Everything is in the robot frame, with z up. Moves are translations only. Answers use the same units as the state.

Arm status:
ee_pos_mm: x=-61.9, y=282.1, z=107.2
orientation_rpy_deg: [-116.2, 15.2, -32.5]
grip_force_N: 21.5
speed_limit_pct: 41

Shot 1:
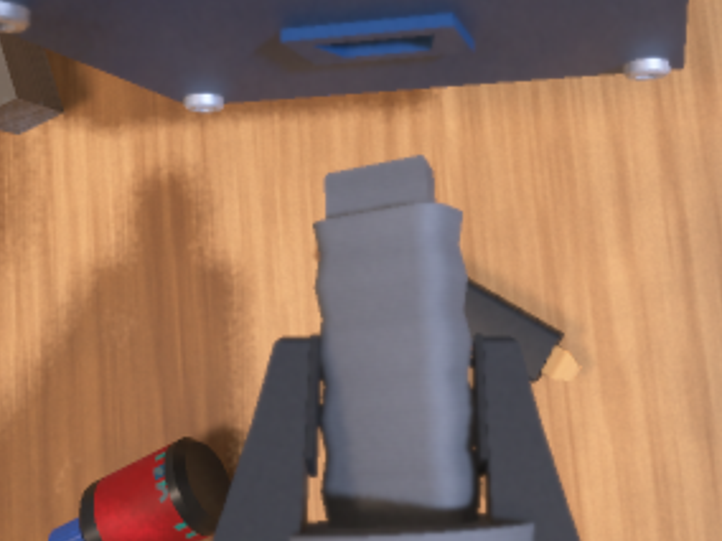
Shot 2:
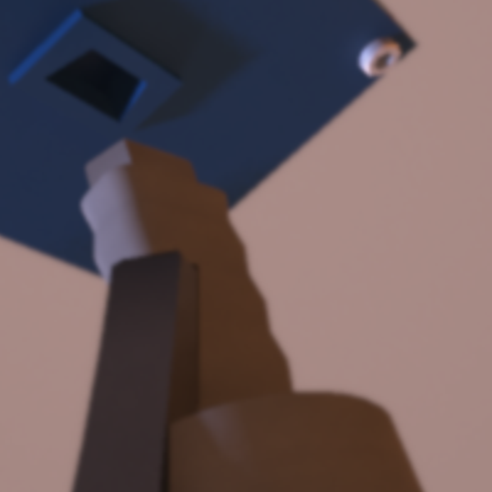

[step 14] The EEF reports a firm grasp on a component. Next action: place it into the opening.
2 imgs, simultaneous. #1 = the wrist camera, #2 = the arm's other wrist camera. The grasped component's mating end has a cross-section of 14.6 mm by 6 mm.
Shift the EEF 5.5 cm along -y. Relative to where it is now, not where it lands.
x=0.0, y=-55.0, z=0.0
